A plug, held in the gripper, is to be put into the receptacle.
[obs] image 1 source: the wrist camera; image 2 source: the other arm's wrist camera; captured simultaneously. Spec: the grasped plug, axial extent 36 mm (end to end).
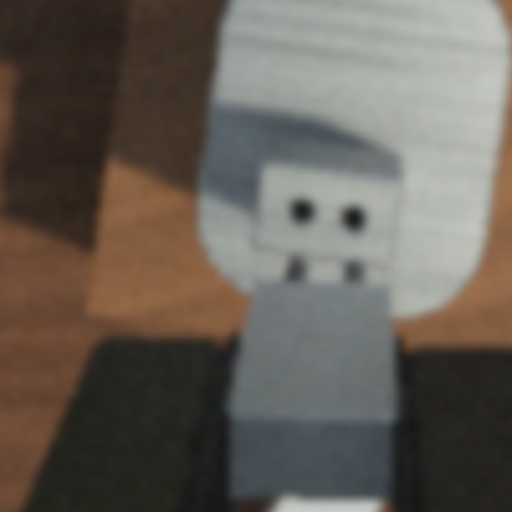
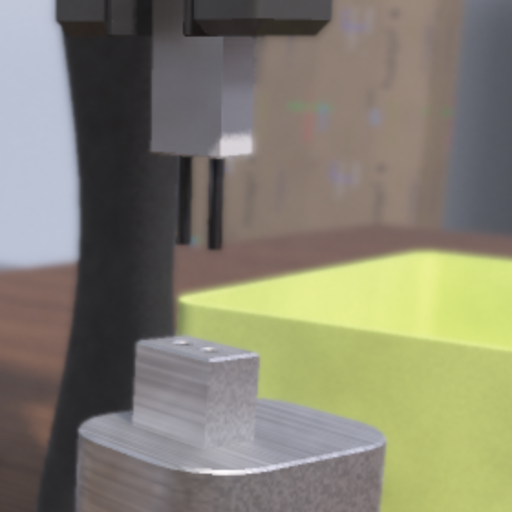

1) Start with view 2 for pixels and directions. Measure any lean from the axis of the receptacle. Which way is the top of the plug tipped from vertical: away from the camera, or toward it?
toward
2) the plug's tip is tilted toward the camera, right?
no
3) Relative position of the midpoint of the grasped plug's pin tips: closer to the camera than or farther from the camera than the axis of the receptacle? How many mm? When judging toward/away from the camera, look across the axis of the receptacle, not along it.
1.1 mm closer
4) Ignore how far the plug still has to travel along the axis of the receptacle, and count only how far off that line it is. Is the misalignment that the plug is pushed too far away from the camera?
No
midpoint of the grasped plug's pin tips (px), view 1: [326, 267]
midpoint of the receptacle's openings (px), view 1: [326, 215]
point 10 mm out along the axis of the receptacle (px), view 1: [324, 245]
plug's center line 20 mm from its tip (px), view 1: [318, 359]
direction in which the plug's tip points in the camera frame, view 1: [0.03, -0.10, 0.99]
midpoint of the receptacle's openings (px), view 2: [197, 346]
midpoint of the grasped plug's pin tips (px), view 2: [198, 247]
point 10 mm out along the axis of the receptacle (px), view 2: [201, 269]
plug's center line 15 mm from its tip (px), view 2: [201, 126]
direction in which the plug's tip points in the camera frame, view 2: [0.00, 0.96, 0.27]
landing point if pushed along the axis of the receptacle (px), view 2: [193, 347]
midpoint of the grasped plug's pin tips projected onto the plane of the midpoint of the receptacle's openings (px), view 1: [329, 228]
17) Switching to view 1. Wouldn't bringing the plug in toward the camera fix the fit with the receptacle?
Yes
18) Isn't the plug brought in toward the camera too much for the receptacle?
No
